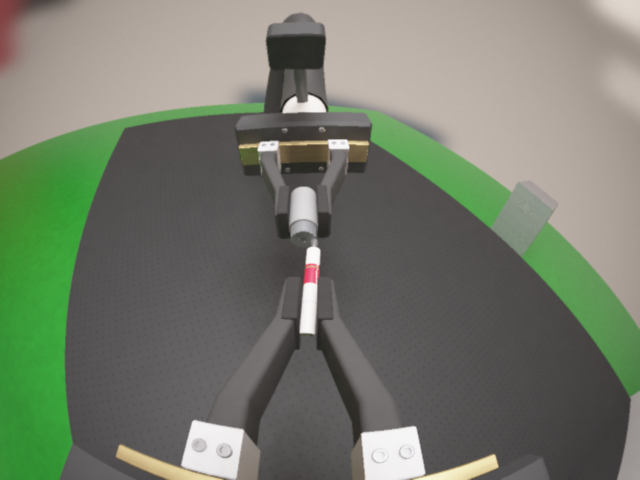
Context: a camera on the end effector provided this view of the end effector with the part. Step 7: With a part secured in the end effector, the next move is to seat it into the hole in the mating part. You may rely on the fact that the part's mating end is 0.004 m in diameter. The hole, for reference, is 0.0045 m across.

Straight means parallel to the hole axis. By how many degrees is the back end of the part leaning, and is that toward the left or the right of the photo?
5.1°, toward the left.
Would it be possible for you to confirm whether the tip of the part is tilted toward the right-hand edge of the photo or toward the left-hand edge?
It is tilted toward the right-hand edge.
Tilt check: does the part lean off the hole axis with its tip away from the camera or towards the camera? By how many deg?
away, 0.2 degrees
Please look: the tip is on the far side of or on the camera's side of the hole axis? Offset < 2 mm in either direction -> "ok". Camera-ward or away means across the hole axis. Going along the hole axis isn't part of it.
ok
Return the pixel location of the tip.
(314, 240)
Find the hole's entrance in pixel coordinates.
(303, 239)
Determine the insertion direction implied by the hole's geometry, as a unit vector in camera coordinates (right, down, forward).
[-0.04, -0.76, 0.65]
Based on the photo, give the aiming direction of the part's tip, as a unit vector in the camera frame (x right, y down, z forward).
[0.05, -0.75, 0.66]
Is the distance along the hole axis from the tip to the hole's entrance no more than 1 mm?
yes
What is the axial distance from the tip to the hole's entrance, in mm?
0.9 mm
